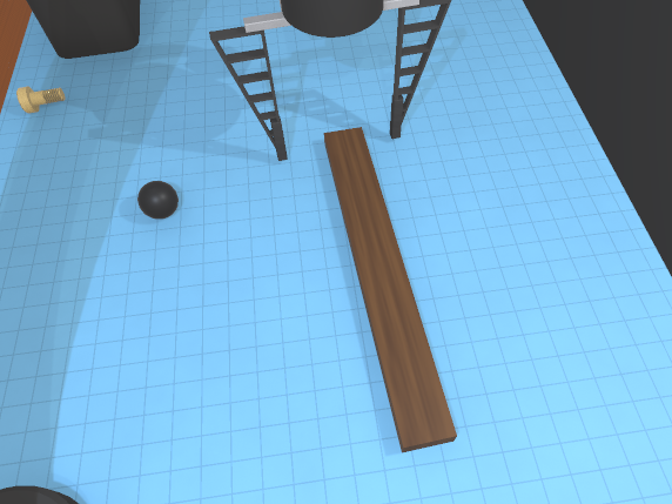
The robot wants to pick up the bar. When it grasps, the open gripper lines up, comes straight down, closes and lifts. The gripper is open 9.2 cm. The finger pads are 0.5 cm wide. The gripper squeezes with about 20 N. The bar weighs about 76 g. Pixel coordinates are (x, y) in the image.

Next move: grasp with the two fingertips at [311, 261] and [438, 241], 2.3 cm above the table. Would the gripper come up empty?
Yes
